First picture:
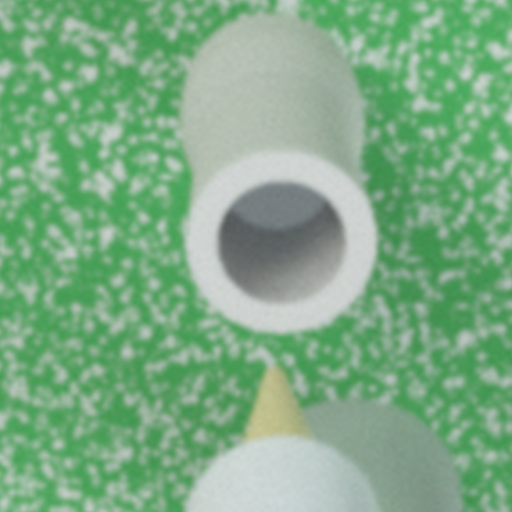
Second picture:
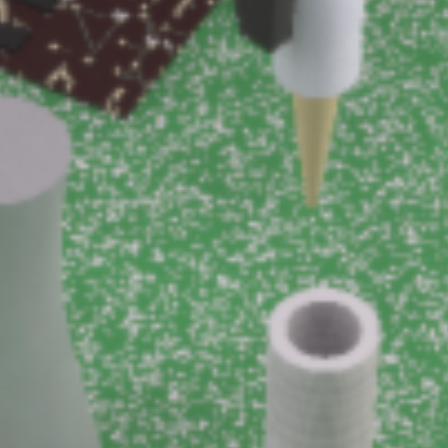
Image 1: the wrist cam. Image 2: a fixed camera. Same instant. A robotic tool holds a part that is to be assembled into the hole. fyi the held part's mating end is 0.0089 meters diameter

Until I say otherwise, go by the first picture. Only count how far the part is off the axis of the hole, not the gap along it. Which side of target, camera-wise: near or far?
Far.
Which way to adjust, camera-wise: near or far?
Near.
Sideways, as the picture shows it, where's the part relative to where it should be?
Too far left
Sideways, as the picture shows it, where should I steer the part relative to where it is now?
Further right
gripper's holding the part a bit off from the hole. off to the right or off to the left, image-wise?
to the left
